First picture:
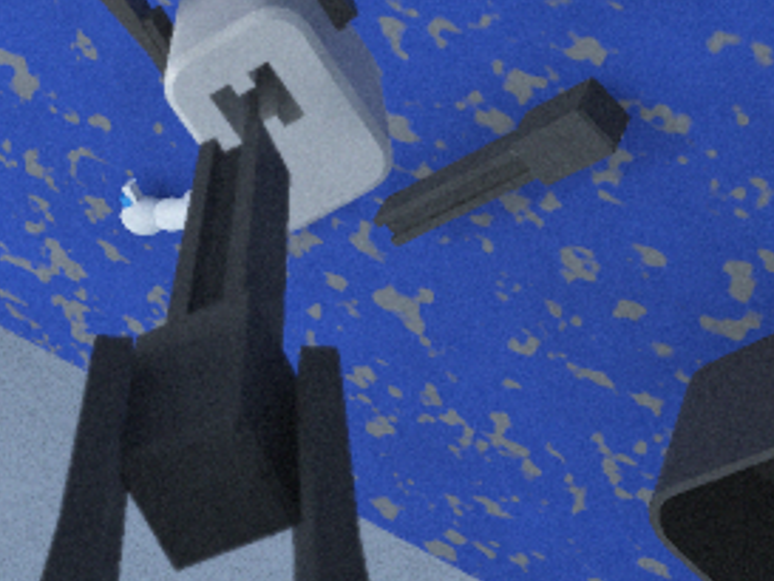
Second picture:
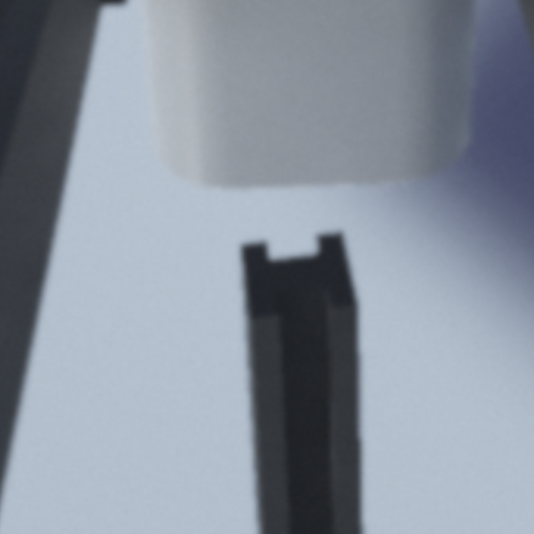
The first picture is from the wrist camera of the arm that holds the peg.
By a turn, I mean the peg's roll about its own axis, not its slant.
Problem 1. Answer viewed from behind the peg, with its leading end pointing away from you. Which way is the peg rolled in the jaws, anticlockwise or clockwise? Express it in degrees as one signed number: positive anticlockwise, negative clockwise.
+29
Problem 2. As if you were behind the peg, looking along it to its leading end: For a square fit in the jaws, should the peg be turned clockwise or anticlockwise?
clockwise
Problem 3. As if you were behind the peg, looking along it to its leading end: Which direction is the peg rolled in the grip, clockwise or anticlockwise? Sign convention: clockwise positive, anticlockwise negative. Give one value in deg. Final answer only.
-29
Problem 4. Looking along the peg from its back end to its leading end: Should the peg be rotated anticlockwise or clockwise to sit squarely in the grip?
clockwise
